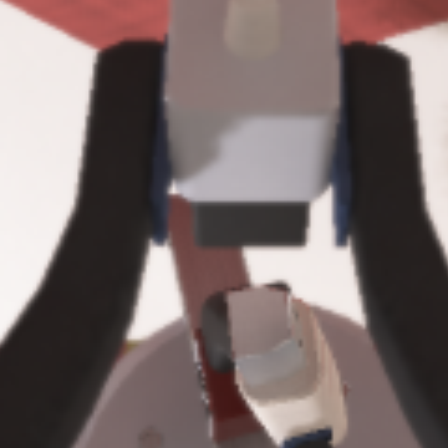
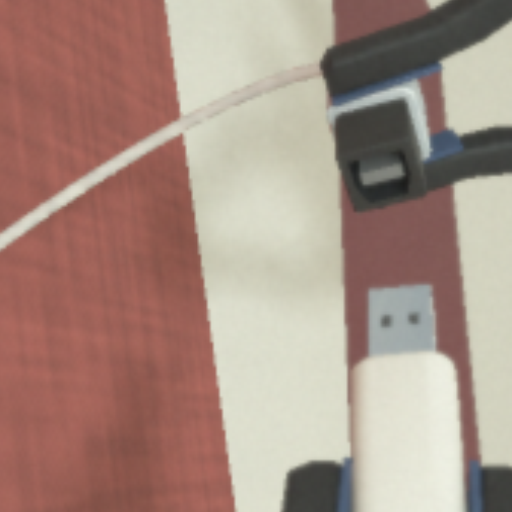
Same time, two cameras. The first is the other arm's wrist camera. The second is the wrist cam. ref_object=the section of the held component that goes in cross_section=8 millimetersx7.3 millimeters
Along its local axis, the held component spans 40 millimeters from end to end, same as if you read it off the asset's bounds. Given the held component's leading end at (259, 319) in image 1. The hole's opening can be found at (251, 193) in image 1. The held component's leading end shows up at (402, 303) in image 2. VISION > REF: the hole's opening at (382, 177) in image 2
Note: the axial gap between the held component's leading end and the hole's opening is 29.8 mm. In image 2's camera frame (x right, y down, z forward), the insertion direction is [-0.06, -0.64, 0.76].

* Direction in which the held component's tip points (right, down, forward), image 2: [-0.03, -0.78, 0.63]
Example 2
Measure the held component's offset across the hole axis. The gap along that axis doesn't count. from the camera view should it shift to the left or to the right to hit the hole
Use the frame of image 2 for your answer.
to the left
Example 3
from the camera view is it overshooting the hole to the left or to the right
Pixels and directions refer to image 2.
to the right
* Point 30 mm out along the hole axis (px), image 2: (390, 300)
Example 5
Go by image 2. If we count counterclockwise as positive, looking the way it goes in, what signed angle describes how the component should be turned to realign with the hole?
7.7°
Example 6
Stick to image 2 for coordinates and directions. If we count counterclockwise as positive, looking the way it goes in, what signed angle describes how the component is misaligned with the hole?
-7.7°
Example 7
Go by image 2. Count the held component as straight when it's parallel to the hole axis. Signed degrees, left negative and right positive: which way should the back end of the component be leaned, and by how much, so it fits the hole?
+1.8°
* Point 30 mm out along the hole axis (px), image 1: (249, 308)
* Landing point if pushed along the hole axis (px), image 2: (392, 181)
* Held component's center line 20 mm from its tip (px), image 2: (406, 432)
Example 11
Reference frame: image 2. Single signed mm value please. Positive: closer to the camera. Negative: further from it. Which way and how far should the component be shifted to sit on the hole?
0.9
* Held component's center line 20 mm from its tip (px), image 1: (285, 366)
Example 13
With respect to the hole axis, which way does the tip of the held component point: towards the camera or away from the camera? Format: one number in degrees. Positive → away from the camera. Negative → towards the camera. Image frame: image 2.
-10.9
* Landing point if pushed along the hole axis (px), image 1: (262, 205)
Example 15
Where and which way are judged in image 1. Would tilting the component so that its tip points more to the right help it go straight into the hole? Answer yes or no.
yes
